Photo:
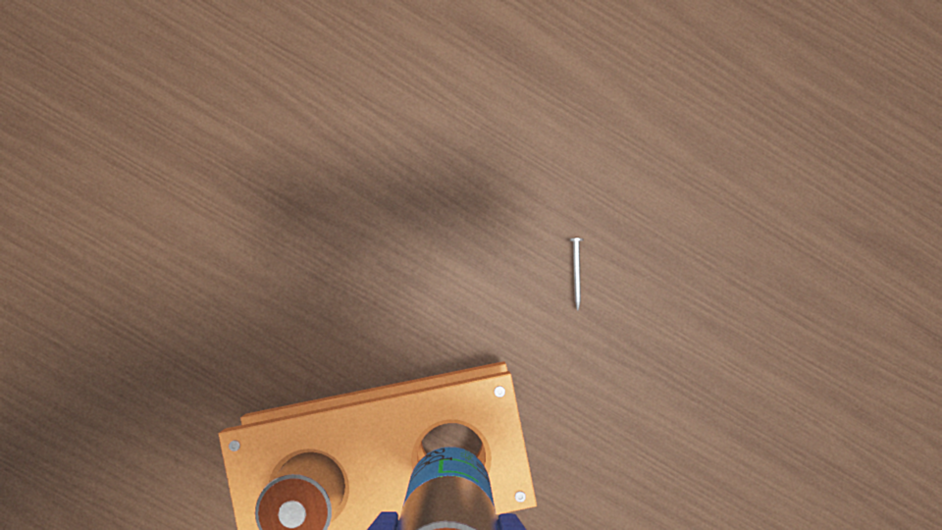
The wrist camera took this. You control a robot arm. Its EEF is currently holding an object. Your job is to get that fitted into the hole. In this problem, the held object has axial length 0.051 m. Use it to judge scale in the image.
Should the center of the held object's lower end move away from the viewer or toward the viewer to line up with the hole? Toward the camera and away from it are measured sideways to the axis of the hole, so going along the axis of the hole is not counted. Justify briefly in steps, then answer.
Tip at (449, 488), hole at (451, 459)
Gap along the axis ≈ 30.7 mm
Pushed straight in, it lands at (450, 450)
Its miss has a component of 8.9 px toward the viewer
Scale that way ≈ 2.64 px/mm
Offset = 8.9 / 2.64 = 3.4 mm
Final answer: Away

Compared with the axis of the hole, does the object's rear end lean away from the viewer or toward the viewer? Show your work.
Tip at (449, 488)
20 mm back along its center line: (448, 518)
If it were straight, that would be at (448, 523)
The difference has a component of 4.6 px toward the viewer
At about 3.67 px/mm, that's 4.6 / 3.67 = 1.3 mm
Its rear end leans asin(1.3 / 20) = 4° that way, so its tip points away from the viewer
Final answer: Toward
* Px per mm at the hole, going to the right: 2.6
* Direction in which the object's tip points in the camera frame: [-0.03, 0.06, 1.00]
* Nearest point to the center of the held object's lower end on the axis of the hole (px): (450, 499)
